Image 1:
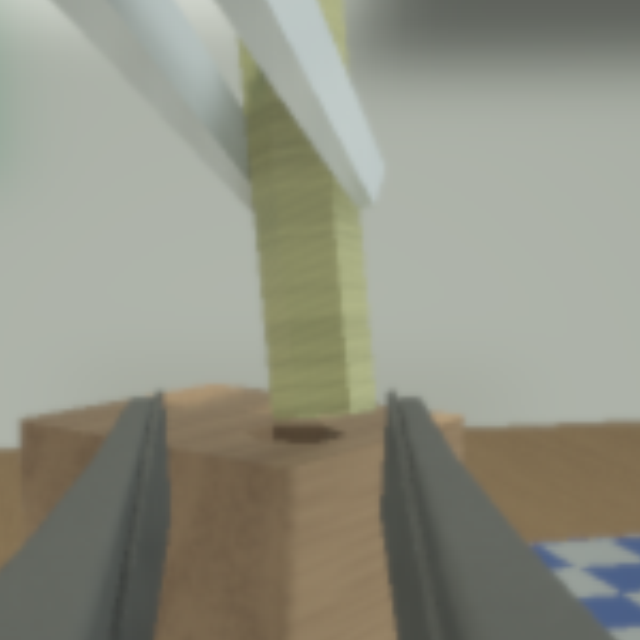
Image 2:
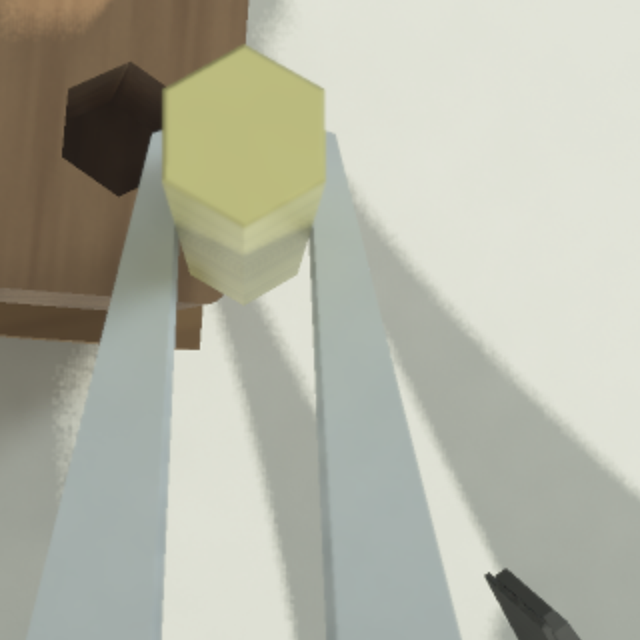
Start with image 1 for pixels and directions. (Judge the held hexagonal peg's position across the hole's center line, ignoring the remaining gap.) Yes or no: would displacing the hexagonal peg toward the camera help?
No
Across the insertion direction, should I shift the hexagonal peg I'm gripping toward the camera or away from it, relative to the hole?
I should shift it away from the camera.
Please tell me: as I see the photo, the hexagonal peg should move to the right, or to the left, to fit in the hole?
To the left
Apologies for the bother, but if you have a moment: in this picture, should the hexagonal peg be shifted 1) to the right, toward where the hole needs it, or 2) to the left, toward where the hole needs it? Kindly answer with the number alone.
2
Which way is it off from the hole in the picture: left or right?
Right
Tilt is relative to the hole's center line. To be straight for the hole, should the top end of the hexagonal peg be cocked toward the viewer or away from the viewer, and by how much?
Toward the viewer, 8°
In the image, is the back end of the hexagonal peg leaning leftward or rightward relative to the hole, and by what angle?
Leftward, 6°
